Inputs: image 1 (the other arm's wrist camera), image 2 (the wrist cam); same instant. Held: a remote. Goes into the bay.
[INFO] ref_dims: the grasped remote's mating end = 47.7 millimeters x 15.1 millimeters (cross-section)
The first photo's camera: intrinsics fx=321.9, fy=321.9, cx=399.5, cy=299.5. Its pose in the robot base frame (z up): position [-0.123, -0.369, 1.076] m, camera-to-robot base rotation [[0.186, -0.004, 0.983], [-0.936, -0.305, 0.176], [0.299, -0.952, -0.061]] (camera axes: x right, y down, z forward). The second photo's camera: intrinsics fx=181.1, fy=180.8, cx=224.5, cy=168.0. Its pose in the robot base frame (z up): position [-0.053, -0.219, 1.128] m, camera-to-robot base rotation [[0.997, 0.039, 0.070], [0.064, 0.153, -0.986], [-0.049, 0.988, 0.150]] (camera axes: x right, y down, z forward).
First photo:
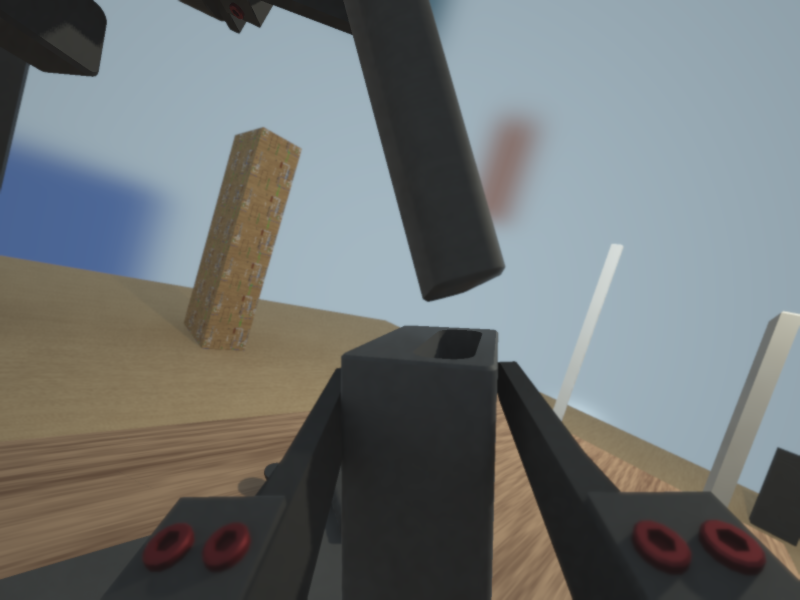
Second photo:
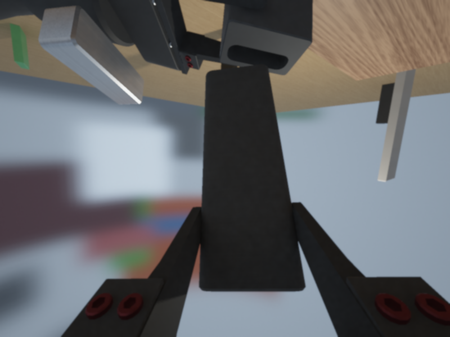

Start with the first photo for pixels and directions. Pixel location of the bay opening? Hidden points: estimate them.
[453, 340]
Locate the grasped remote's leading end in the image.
[456, 291]
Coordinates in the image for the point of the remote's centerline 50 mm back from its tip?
[408, 115]
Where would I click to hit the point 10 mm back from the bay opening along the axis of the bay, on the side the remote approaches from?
[453, 309]
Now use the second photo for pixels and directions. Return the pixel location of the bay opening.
[257, 58]
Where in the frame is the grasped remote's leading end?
[236, 75]
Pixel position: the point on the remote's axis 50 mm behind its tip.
[240, 128]
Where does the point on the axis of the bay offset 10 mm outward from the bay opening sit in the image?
[257, 69]
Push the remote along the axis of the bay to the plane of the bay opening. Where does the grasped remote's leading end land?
[238, 56]
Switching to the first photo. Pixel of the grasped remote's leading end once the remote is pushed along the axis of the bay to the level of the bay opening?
[455, 351]
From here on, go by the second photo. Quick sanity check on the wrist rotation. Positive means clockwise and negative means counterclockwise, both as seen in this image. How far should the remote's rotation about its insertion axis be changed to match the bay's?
18°
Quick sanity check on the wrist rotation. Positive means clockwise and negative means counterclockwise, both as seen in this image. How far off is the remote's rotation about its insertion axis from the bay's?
-18°
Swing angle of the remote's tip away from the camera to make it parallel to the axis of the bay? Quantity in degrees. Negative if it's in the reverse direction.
-15
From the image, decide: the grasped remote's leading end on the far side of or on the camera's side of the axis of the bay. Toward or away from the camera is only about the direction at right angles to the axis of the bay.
camera's side
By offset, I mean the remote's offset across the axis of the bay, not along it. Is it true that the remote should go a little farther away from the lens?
Yes
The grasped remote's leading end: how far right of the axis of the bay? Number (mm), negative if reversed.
-15
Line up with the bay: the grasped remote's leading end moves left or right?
right
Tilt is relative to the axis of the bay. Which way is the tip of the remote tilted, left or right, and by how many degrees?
Left, 7 degrees
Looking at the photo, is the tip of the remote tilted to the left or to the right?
To the left.
